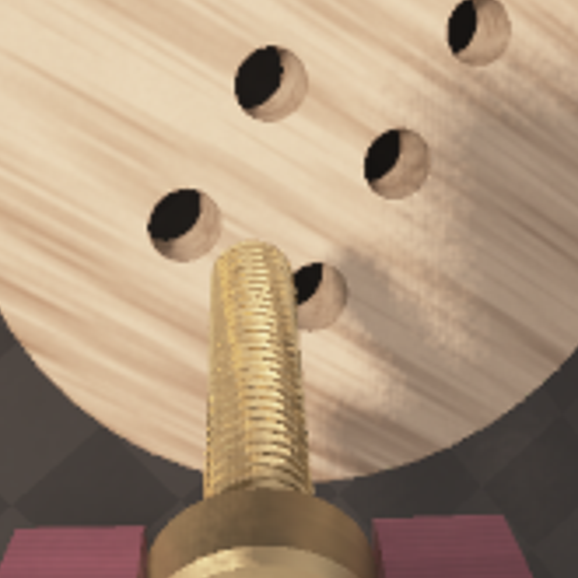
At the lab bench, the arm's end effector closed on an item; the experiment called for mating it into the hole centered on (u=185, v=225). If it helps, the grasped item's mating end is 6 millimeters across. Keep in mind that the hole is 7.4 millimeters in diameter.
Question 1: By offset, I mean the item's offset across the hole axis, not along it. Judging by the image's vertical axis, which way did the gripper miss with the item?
Up

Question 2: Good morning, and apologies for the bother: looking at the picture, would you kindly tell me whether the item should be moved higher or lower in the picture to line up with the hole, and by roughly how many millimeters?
Lower, by 5 mm

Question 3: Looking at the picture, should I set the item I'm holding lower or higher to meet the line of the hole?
lower

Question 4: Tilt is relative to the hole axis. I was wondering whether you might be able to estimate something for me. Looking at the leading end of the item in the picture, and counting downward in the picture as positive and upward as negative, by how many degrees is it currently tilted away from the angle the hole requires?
-9°

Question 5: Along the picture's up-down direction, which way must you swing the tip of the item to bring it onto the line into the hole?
Downward

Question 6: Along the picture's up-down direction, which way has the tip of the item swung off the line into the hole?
Upward

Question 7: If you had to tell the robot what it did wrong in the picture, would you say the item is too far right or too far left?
I'd say it's too far left.

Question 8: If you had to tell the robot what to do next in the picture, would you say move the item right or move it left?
I'd say move it right.

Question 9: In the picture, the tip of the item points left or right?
right
